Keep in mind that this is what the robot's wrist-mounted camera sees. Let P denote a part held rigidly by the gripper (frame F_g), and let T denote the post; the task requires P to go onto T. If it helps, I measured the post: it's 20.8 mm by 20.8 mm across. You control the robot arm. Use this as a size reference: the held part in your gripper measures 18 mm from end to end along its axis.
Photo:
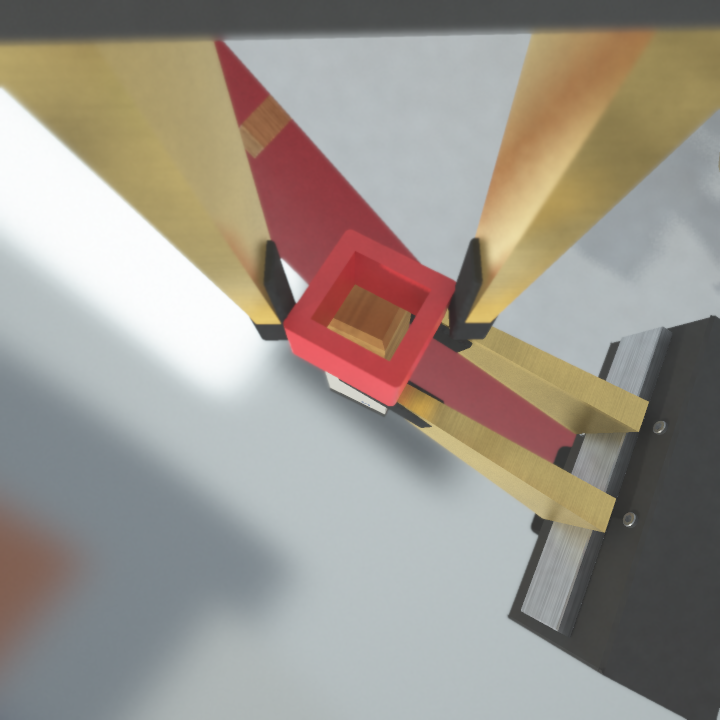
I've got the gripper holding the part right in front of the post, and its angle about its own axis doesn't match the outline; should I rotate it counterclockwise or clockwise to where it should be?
Rotate it 3° counterclockwise.

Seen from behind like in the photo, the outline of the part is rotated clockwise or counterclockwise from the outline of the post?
clockwise

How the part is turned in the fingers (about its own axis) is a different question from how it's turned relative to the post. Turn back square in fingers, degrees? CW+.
-29°

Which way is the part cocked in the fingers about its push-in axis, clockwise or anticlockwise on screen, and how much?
clockwise, 29°

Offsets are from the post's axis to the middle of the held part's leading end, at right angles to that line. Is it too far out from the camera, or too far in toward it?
Too far in toward the camera, 10.8 mm.

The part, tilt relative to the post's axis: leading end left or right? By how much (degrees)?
Left, 2°

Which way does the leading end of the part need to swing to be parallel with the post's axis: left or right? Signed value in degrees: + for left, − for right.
-2

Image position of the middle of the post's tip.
[369, 306]

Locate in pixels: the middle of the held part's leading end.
[369, 332]

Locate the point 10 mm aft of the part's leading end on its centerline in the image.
[370, 317]

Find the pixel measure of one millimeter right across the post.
3.2

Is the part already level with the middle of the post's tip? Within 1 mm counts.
No

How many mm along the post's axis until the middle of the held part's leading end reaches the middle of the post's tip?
5.5 mm

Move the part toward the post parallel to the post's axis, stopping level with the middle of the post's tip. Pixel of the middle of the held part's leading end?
[369, 338]
